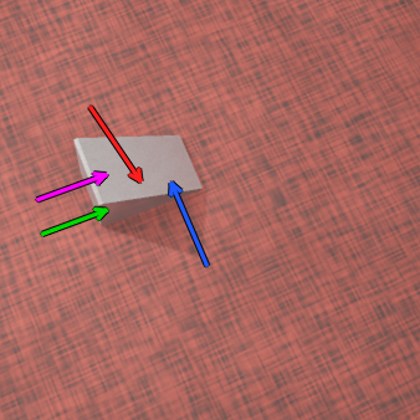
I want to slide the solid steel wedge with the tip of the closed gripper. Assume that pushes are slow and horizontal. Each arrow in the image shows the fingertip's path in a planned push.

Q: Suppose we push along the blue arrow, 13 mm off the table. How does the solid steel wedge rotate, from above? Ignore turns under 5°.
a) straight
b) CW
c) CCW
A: c
